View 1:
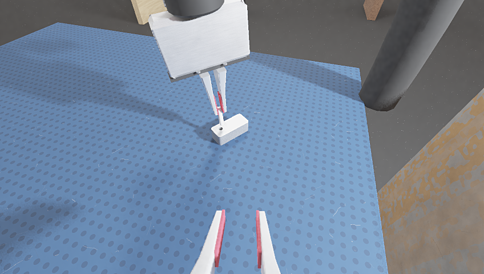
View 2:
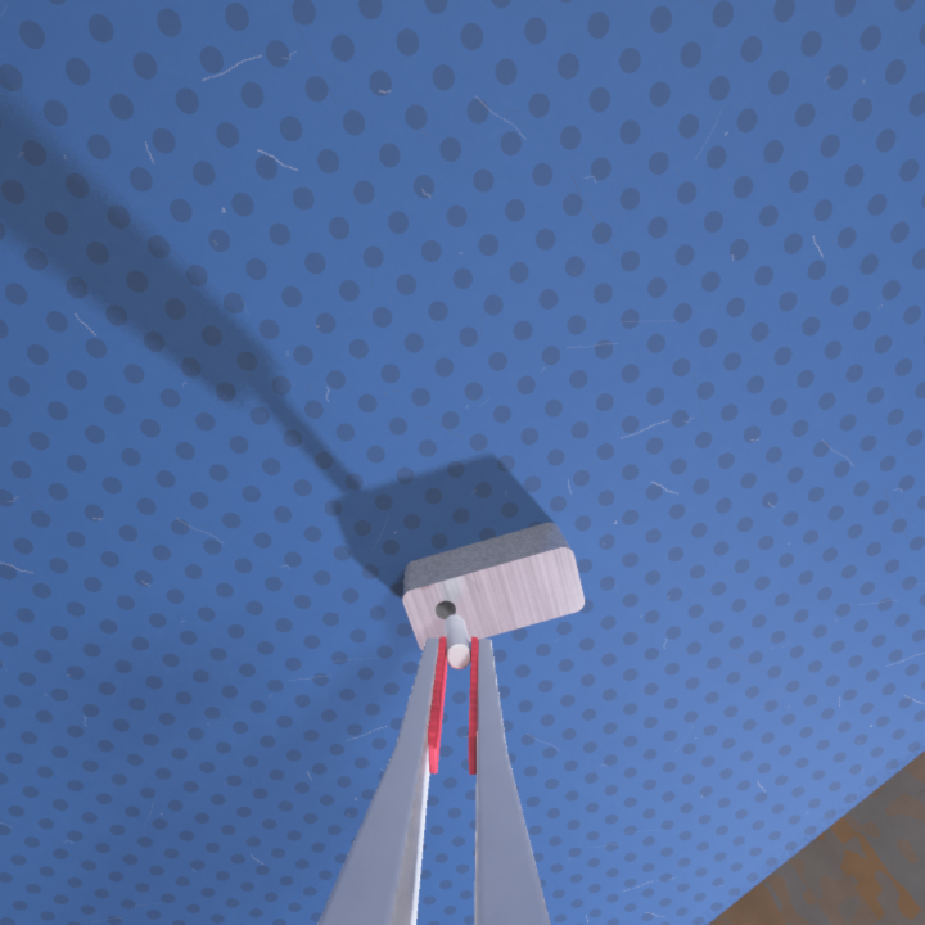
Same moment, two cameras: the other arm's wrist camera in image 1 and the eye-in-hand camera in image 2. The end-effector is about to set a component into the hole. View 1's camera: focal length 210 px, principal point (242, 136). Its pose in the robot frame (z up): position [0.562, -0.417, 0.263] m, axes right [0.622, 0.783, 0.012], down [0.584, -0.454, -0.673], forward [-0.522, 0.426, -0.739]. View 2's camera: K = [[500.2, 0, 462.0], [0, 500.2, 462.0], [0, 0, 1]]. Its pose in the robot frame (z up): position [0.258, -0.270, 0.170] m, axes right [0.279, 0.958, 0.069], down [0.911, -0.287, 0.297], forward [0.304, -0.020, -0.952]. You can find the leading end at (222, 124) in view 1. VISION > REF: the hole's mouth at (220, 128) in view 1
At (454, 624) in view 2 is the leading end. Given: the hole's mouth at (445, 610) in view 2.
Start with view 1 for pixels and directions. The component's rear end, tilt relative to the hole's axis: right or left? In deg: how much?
5° left
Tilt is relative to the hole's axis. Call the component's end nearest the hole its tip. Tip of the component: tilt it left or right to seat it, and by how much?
Left by 5°
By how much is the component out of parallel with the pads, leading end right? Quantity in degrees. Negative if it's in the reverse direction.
-5
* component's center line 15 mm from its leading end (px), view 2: (456, 639)
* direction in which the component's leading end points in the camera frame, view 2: [-0.06, 0.03, 1.00]
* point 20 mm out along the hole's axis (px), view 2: (447, 647)
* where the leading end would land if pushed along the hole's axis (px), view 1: (222, 128)
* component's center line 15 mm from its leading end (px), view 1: (220, 116)
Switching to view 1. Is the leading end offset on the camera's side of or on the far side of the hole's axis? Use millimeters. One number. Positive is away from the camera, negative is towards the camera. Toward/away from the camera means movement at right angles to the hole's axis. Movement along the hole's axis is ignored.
+0.5
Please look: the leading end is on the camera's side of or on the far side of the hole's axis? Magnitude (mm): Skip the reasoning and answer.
0.5 mm to the far side
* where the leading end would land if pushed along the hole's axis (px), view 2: (453, 610)
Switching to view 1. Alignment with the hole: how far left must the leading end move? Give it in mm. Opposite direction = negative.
+2.6
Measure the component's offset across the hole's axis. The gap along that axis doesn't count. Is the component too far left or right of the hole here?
right
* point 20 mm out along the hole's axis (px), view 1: (219, 119)
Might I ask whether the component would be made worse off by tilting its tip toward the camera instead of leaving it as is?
Yes
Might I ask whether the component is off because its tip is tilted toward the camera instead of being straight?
Yes
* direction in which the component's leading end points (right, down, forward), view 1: [0.12, 0.86, 0.50]
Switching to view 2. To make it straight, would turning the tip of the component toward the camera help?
Yes
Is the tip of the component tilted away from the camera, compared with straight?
Yes
